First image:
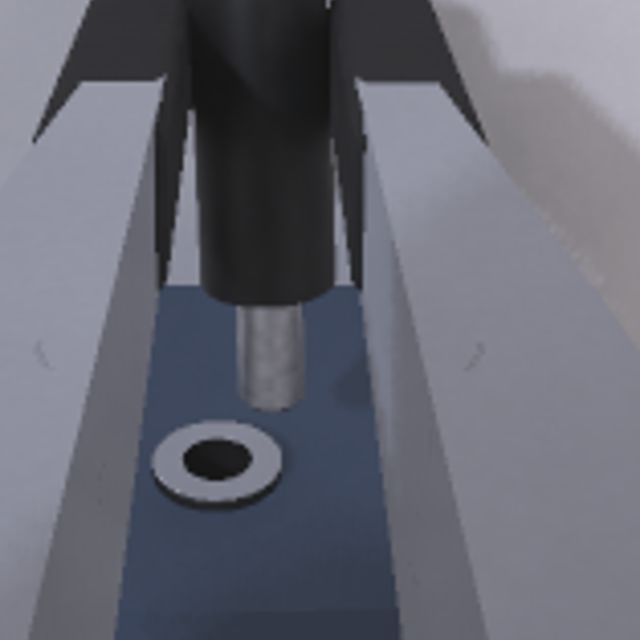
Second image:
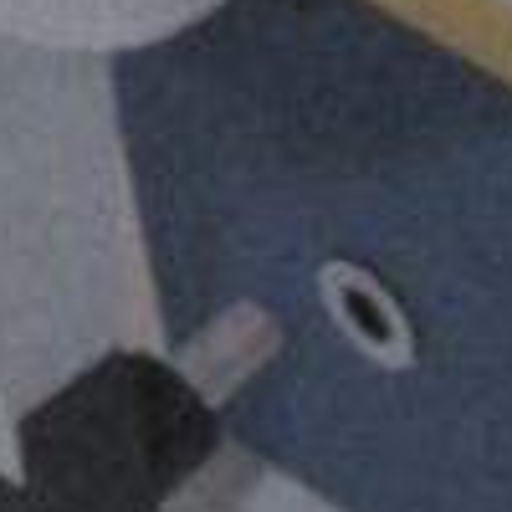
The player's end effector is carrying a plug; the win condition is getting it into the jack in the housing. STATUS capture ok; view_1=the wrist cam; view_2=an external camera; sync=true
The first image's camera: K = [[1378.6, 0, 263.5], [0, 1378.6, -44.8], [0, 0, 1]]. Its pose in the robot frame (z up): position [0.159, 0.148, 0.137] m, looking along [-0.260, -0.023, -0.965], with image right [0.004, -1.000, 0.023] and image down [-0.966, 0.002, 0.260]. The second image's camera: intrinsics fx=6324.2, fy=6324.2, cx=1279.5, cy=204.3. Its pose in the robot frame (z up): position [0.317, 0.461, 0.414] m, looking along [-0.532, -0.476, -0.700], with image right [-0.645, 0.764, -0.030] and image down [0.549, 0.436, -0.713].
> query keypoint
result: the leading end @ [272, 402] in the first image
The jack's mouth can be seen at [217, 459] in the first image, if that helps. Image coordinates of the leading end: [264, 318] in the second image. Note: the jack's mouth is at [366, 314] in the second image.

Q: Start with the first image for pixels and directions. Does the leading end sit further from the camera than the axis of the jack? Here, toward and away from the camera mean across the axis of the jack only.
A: no

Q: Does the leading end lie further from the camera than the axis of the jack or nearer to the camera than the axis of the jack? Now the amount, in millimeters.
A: nearer, 2 mm

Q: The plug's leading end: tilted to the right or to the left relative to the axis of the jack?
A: right

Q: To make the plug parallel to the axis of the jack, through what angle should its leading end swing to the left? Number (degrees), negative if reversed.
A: 2

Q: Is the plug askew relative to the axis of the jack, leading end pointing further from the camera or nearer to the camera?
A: nearer

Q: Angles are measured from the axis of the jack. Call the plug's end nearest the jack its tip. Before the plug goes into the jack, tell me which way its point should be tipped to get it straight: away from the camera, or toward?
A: Away
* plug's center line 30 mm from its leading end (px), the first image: [260, 56]
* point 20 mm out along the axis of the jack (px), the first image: [216, 249]
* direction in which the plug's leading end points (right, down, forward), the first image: [0.03, 0.98, 0.18]
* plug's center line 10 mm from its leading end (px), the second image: [182, 393]
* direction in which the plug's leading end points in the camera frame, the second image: [0.61, -0.62, 0.49]
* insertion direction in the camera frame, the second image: [0.64, -0.55, 0.53]
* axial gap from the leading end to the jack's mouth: 7 mm
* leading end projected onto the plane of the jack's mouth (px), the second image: [325, 272]
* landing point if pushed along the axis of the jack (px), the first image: [272, 474]

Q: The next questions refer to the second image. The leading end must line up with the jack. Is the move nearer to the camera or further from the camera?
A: nearer

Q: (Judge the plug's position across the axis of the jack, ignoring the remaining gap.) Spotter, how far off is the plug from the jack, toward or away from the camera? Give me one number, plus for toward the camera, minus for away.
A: -1 mm
